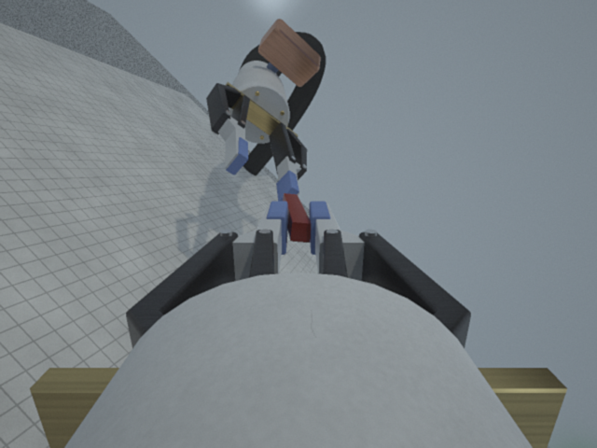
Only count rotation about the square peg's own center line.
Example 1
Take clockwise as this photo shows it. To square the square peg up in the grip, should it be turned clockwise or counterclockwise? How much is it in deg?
Counterclockwise, 7 degrees
